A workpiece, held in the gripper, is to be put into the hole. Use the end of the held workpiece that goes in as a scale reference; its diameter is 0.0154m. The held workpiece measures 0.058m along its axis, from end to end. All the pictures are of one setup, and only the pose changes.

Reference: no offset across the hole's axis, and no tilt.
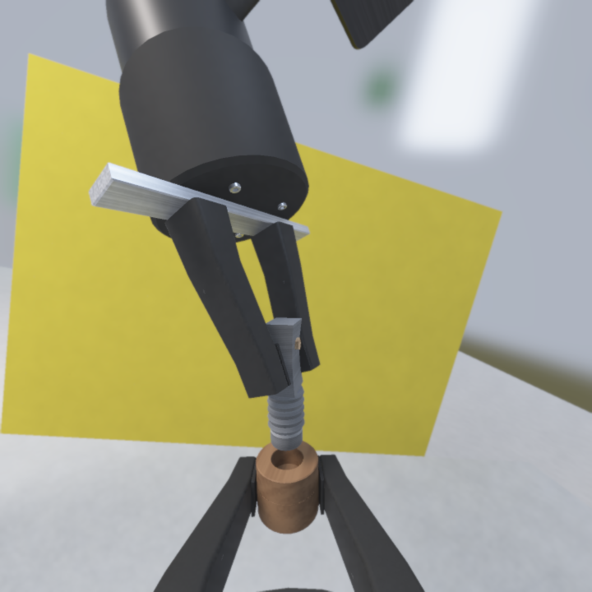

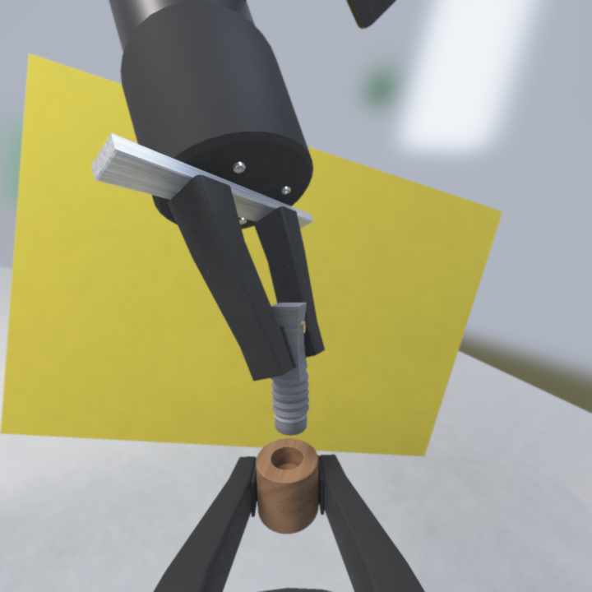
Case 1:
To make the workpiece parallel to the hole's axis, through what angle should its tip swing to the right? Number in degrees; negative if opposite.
0
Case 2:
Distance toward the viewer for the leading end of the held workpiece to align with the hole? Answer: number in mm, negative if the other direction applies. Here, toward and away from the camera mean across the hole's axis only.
-1.1
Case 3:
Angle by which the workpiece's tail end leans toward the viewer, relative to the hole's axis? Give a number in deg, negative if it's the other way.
0
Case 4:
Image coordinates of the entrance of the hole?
[287, 457]
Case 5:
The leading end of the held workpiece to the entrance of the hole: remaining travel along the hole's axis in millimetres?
16.4 mm

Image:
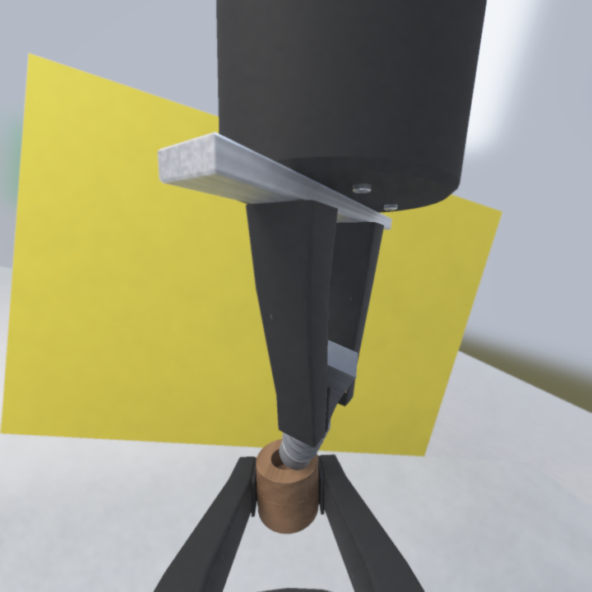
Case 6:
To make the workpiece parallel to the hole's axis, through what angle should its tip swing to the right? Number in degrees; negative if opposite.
19
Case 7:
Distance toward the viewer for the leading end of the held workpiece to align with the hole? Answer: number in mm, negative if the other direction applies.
-2.7
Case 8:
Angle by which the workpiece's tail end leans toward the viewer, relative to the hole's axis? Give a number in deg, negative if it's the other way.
19
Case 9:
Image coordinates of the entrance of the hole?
[287, 457]
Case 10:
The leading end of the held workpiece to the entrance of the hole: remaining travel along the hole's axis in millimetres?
3.4 mm

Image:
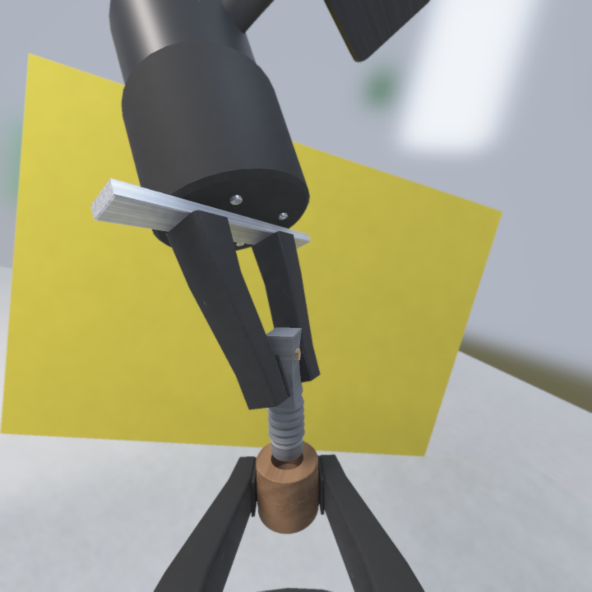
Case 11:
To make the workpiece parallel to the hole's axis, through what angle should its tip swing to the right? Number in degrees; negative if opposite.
0
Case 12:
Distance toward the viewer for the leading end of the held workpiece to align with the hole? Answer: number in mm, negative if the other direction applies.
-0.1
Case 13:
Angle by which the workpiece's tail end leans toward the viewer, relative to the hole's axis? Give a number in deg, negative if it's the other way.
0
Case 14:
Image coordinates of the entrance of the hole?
[287, 457]
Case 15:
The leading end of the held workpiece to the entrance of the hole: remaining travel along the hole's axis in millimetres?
3.7 mm
